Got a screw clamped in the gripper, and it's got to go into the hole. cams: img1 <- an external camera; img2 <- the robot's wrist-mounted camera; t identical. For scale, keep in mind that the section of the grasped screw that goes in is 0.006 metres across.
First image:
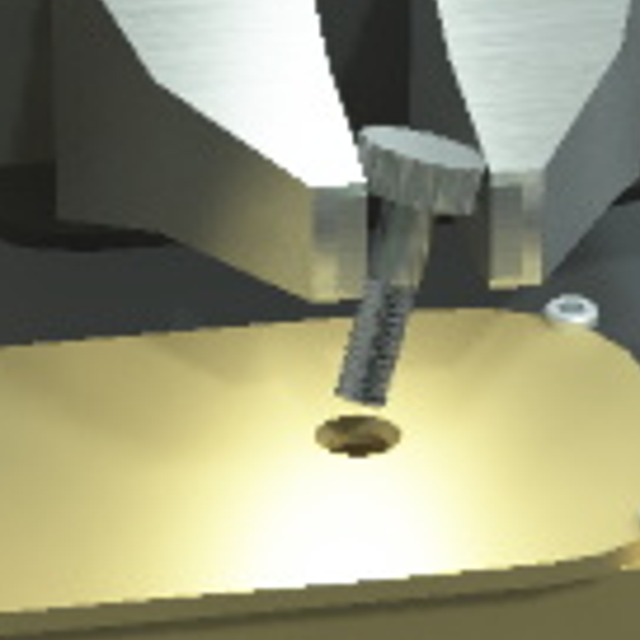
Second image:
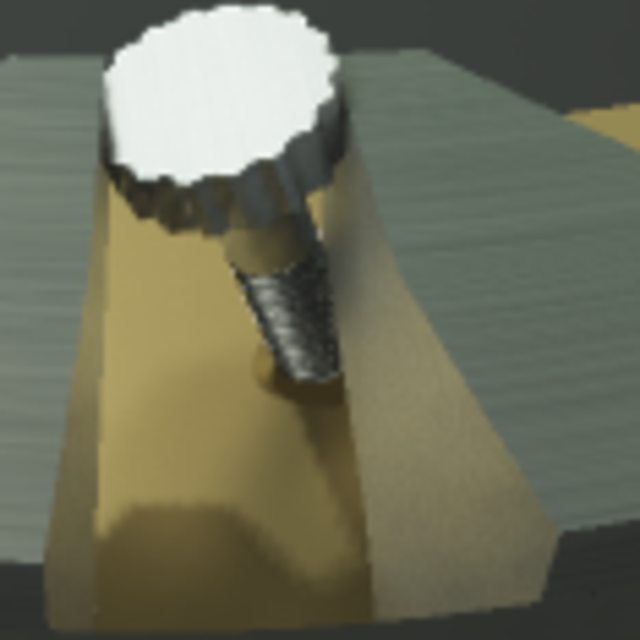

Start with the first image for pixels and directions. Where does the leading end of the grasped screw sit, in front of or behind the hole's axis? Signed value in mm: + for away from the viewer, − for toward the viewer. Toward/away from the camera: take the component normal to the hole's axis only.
2
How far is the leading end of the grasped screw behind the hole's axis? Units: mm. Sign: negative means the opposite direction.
2
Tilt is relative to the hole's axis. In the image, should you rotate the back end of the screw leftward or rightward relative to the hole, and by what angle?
Leftward, 14°
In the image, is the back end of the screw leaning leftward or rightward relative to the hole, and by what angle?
Rightward, 14°
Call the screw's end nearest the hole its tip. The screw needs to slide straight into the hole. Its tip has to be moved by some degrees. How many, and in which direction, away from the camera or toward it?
14 degrees, away from the camera.
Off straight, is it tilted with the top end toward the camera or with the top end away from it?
Top away
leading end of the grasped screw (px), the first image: (359, 398)
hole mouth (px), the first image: (358, 435)
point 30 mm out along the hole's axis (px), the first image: (359, 185)
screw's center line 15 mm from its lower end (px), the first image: (395, 267)
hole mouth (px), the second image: (318, 364)
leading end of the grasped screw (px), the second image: (317, 351)
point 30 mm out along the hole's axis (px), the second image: (343, 25)
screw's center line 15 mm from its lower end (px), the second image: (266, 229)
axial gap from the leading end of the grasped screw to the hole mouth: 3 mm
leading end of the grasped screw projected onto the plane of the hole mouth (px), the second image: (314, 383)
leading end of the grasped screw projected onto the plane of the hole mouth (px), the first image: (359, 426)
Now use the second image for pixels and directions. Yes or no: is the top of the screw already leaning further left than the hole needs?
yes
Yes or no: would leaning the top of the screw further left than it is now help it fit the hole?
no
